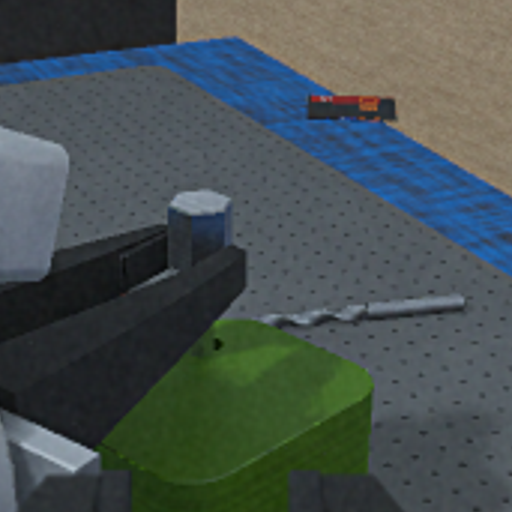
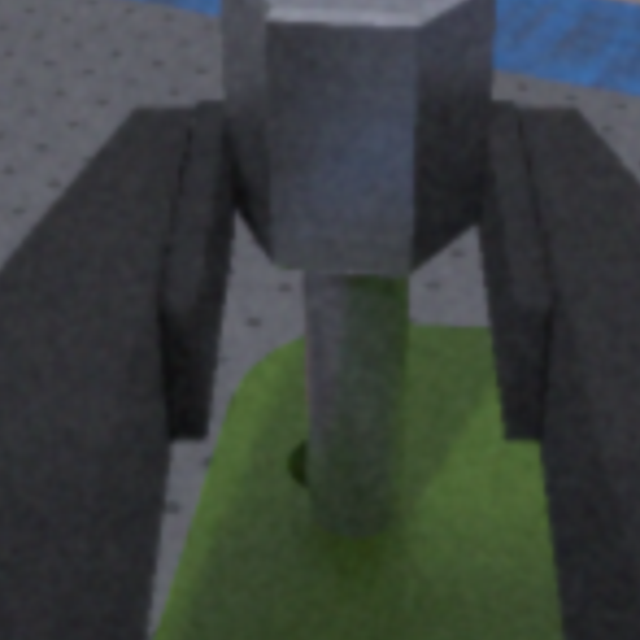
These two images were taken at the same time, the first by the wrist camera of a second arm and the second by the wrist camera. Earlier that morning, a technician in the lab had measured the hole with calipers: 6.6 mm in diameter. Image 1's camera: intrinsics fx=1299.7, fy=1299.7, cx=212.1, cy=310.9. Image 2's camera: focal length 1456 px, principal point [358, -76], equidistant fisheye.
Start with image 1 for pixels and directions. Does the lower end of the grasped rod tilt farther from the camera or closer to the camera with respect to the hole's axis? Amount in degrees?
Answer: 0.0°
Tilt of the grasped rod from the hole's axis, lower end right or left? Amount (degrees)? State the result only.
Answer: 0.0°
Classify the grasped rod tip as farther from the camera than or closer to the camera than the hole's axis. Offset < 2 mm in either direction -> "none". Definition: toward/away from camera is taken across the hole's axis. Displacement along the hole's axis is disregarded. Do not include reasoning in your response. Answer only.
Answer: Closer
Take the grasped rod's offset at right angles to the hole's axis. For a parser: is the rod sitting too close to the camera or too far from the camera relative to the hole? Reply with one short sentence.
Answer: It is too close to the camera.
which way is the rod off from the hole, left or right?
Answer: left
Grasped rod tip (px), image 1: [200, 350]
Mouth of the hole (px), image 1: [210, 344]
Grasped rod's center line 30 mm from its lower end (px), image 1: [200, 233]
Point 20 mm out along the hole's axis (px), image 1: [210, 268]
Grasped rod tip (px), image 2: [356, 504]
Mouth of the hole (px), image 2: [335, 463]
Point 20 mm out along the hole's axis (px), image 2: [332, 218]
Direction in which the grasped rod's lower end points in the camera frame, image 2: [0.00, 0.94, 0.34]
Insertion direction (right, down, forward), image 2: [0.00, 0.94, 0.34]
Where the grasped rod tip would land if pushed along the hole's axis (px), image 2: [356, 516]
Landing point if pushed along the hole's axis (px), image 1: [200, 354]
